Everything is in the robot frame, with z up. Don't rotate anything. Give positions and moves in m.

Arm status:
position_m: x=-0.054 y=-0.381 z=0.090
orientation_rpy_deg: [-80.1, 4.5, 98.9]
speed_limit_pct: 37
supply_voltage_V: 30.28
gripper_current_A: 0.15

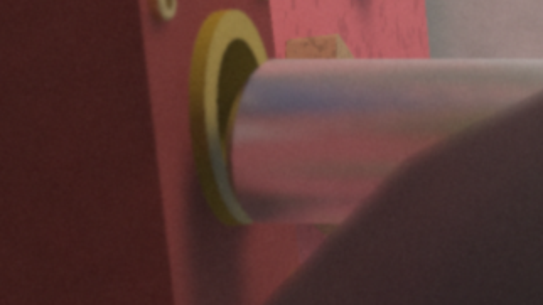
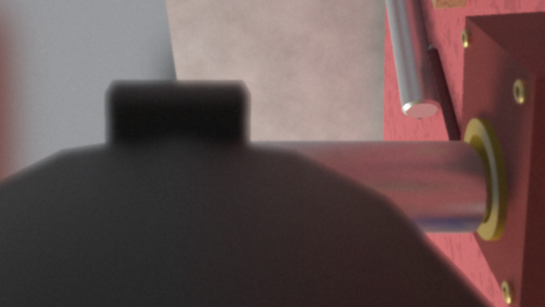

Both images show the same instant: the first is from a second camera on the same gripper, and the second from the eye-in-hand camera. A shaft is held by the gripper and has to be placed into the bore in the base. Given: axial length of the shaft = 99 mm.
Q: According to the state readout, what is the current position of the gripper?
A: x=-0.054 y=-0.381 z=0.090
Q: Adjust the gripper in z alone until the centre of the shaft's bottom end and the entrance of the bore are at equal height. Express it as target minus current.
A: x=0.000 y=0.000 z=-0.005
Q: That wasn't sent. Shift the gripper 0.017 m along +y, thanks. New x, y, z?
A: x=-0.054 y=-0.364 z=0.090
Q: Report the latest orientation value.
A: [-80.1, 4.5, 98.9]
